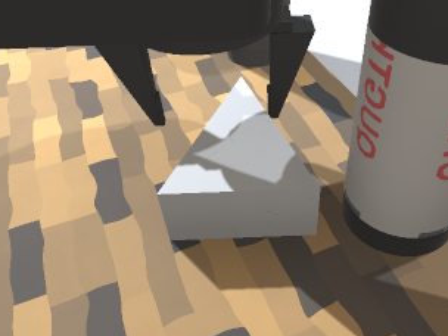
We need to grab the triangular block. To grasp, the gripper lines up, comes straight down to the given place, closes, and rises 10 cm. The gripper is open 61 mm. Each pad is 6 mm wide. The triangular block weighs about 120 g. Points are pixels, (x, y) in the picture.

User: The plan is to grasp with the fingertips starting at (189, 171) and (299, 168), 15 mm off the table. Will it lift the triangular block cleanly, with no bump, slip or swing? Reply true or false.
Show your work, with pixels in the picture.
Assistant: Way in: clear.
The fingers overlap it by 20 mm from their tips.
Width at the pads: 50 mm
Once gripped, the pads press on it about 20° from head-on.
Weight: about 120 g
Center of mass: (241, 169), 2 mm horizontally from the middle of where it's gripped
The pads can hold that.
Answer: true
